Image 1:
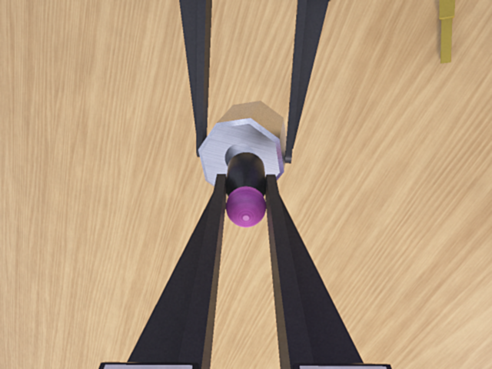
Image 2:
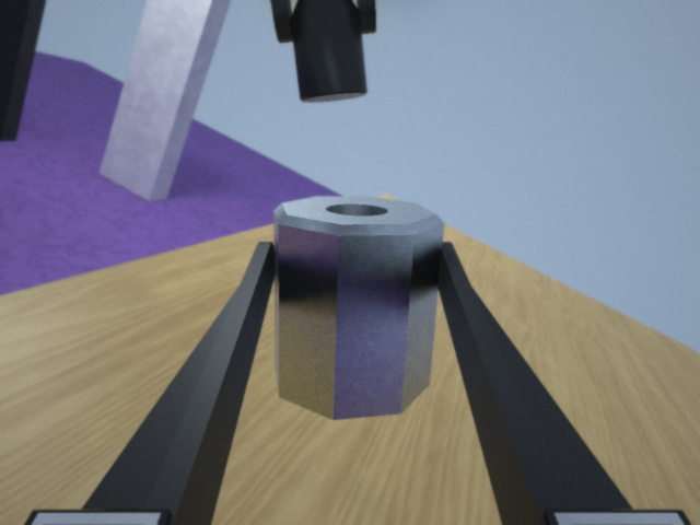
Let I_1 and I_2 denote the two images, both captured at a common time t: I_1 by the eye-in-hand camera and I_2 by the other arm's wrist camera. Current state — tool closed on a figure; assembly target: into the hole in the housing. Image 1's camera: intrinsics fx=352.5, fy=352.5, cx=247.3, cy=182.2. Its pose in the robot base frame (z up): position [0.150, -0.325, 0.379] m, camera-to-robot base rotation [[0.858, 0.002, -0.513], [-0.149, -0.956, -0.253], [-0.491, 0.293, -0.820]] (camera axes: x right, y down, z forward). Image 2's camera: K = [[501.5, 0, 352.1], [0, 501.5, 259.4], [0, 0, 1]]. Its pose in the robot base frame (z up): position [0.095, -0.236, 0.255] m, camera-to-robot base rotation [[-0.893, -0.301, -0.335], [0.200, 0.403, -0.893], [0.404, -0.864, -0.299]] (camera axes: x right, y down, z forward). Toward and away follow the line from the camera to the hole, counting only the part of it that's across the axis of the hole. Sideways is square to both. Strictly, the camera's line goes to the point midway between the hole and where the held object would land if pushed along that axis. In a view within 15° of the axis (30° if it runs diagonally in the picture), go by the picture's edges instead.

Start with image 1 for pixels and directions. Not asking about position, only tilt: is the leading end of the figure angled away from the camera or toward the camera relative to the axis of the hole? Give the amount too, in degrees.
toward, 1 degree

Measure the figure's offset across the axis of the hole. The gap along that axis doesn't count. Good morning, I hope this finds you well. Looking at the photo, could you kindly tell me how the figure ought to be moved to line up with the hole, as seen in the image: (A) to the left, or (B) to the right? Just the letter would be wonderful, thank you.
A

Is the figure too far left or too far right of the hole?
right

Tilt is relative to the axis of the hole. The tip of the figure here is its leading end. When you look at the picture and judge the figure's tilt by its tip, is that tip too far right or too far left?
The tip is too far left.

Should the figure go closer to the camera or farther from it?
Farther

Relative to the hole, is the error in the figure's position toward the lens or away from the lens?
Toward the lens
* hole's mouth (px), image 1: (240, 159)
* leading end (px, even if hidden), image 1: (246, 168)
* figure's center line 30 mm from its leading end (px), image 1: (245, 204)
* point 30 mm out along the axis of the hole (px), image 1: (229, 181)
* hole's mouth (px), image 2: (356, 209)
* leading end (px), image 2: (333, 98)
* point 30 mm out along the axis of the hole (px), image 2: (361, 90)
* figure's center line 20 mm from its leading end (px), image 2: (324, 7)
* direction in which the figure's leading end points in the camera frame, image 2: [0.11, 0.97, 0.22]
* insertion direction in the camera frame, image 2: [-0.04, 0.96, 0.28]
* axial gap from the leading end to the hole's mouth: 27.8 mm
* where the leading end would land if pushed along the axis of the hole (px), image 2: (330, 213)
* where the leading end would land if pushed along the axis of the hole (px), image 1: (253, 149)

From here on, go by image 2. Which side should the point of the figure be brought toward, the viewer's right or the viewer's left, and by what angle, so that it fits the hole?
The viewer's left, 8°

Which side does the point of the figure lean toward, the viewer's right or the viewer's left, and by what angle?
The viewer's right, 8°
